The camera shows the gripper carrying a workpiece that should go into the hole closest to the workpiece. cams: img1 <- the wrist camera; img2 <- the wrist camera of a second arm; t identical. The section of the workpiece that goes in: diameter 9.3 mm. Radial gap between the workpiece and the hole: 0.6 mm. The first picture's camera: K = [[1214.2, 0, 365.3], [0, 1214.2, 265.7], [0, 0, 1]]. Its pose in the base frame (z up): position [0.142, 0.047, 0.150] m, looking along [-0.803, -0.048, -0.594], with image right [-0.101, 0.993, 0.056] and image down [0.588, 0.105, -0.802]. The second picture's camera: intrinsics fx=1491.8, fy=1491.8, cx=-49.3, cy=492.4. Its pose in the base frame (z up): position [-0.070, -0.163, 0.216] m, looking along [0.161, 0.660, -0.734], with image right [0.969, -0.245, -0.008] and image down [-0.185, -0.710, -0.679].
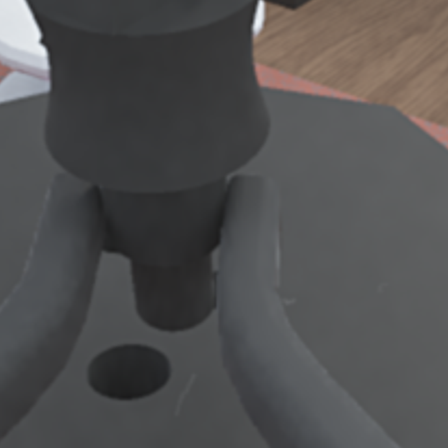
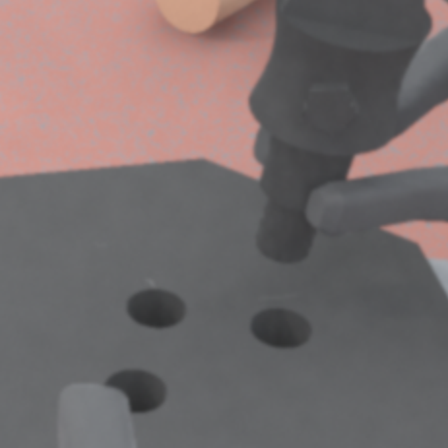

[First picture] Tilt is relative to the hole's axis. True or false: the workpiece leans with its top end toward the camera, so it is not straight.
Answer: True
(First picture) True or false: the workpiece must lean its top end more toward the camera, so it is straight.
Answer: False
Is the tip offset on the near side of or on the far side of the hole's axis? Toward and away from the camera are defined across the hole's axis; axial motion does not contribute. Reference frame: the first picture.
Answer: Near side
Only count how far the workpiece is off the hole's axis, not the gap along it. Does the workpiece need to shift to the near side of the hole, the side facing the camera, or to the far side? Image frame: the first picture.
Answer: far
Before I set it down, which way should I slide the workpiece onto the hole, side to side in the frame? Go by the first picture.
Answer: Left
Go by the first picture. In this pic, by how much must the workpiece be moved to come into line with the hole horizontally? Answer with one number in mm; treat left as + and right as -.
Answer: +6.0 mm
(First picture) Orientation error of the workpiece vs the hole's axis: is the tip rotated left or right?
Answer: Right
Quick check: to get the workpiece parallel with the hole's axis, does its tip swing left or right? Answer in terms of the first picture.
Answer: Left
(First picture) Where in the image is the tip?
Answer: (175, 305)
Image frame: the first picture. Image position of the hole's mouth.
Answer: (129, 371)
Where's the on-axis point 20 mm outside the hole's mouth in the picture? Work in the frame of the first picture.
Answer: (118, 240)
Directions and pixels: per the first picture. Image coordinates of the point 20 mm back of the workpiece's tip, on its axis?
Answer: (162, 169)
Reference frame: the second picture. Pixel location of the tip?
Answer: (282, 247)
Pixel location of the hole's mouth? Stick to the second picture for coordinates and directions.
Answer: (280, 328)
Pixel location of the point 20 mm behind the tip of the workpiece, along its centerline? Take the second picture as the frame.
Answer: (312, 145)
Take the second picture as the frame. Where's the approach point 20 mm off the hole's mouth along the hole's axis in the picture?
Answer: (300, 233)
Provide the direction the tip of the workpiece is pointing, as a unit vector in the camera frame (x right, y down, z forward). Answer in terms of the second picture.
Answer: [-0.08, 0.68, 0.72]
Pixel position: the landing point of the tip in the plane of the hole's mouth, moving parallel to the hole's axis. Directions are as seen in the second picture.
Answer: (271, 303)
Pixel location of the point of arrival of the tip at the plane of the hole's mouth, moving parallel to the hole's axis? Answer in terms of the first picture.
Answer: (179, 382)
